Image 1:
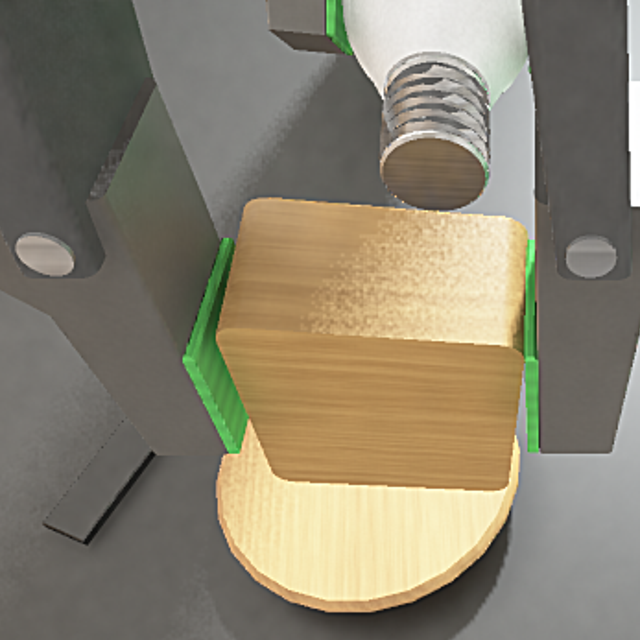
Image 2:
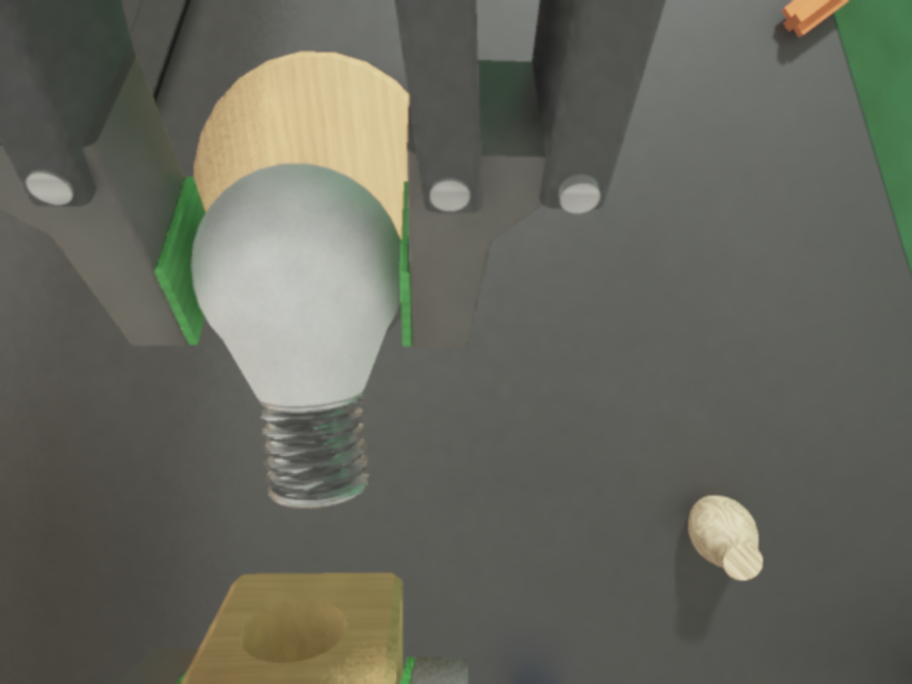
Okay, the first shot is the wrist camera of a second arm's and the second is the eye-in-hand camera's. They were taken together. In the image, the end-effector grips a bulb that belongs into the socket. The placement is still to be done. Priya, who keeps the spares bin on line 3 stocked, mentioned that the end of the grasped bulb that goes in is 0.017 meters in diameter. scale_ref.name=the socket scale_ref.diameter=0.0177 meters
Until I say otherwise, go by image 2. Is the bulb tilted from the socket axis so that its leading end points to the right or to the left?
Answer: right

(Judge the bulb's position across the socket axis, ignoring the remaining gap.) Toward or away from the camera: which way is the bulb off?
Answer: Away from the camera

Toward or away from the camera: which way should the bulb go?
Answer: Toward the camera

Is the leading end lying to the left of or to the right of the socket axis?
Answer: right
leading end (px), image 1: [434, 176]
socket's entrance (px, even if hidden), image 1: [388, 295]
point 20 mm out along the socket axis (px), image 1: [401, 184]
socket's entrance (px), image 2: [294, 629]
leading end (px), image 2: [318, 488]
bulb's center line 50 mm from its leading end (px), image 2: [295, 182]
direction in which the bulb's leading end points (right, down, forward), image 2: [0.03, 0.98, 0.21]
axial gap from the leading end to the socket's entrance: 24.6 mm
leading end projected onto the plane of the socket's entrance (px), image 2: [322, 619]
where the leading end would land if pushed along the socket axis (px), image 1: [421, 309]

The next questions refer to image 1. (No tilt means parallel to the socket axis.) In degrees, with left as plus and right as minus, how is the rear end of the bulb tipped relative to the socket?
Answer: +3°
